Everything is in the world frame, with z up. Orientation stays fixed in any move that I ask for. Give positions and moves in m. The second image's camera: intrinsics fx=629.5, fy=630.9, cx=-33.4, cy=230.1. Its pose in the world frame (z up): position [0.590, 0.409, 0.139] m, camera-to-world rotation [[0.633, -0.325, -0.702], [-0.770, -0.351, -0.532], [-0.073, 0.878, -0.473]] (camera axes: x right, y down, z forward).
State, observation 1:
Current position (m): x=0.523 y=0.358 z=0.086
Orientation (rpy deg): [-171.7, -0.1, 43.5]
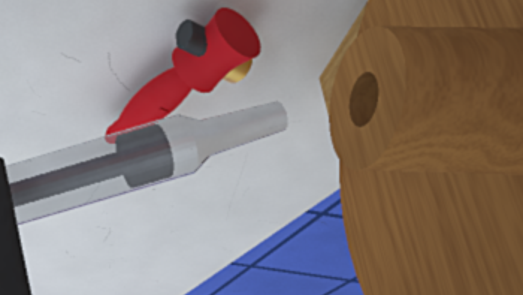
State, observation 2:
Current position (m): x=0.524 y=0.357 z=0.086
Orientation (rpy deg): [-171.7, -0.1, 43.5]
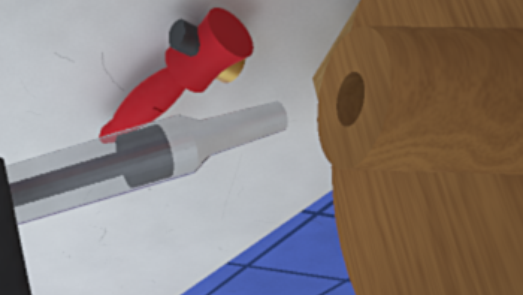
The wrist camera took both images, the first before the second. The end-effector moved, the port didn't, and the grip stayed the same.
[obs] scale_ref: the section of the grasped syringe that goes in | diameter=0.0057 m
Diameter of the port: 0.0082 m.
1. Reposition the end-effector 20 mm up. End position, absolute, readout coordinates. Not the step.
x=0.524 y=0.357 z=0.106
